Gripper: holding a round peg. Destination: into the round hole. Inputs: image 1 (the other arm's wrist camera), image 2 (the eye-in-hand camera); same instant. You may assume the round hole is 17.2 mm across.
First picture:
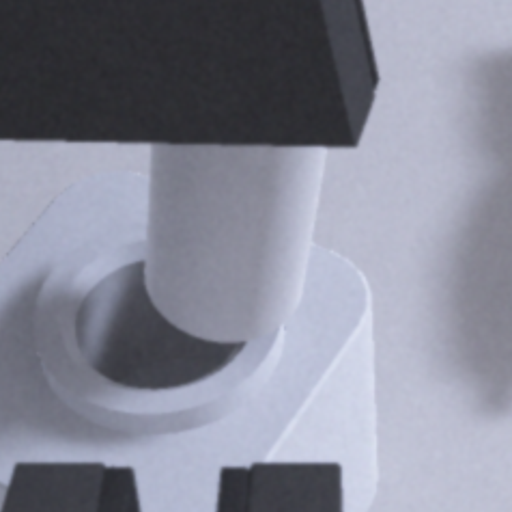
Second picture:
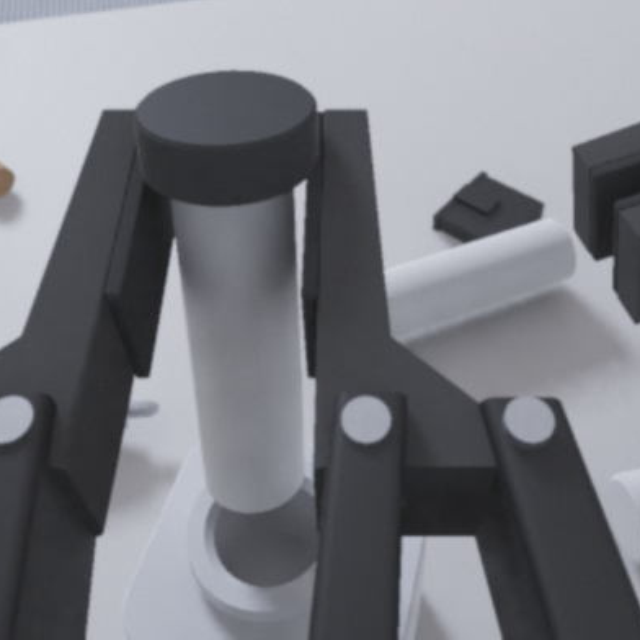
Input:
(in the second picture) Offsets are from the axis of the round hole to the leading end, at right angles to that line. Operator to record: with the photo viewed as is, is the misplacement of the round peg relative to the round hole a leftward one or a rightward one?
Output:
Leftward
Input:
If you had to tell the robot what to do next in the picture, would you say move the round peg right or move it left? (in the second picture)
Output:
I'd say move it right.
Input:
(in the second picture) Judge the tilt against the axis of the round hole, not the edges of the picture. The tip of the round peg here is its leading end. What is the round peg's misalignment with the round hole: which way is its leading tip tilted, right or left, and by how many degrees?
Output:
Left, 1.9 degrees
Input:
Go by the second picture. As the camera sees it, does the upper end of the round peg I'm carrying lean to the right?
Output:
Yes
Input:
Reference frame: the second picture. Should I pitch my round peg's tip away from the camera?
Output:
Yes.
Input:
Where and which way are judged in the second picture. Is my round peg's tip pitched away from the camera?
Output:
No.
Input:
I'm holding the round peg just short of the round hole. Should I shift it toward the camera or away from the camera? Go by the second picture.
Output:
I should shift it toward the camera.
